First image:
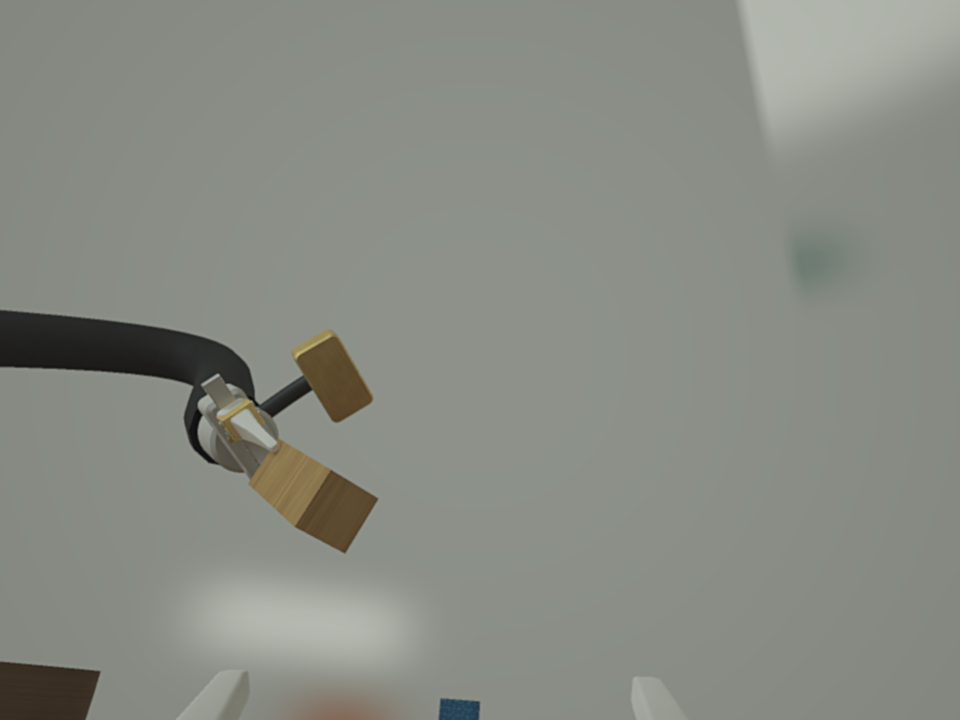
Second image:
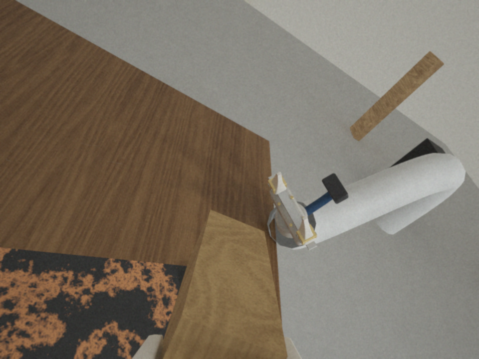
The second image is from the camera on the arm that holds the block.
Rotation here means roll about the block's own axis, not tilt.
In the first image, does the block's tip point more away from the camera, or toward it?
toward
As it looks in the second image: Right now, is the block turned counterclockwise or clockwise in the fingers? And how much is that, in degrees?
clockwise, 22.4 degrees
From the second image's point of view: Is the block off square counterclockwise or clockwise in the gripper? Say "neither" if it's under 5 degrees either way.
clockwise
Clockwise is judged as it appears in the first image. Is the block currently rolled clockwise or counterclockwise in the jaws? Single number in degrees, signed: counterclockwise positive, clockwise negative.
+22.4
